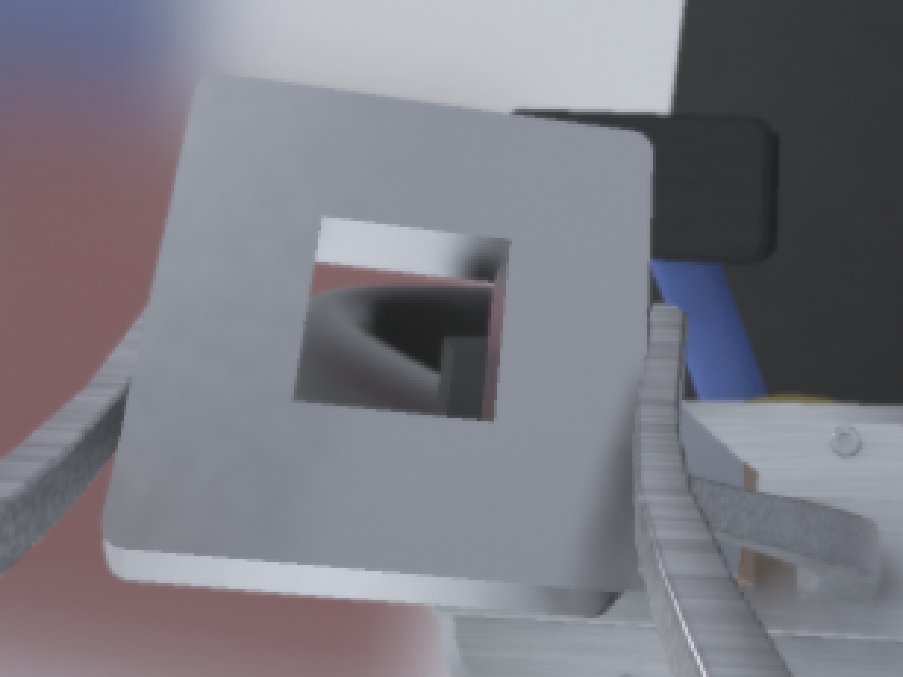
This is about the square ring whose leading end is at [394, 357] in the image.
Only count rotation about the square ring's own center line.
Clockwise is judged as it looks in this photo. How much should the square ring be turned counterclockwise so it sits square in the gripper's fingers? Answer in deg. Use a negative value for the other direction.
-2

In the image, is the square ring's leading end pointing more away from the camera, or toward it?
away
